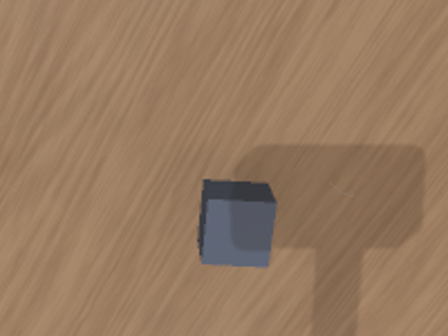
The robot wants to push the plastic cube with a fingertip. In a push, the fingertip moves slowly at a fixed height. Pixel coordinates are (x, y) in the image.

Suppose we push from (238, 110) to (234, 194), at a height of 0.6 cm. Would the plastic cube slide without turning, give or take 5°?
Yes.
